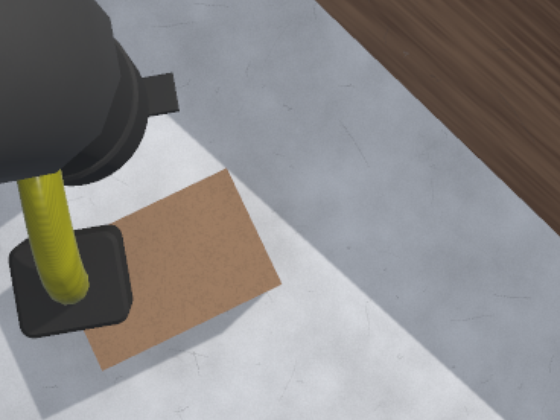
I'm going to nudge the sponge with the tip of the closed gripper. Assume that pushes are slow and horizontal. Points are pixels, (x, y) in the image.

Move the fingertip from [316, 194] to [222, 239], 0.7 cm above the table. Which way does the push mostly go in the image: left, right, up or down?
left

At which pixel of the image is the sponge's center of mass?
[166, 267]

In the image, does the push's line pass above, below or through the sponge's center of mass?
Through it

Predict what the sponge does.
It slides along with almost no turn.
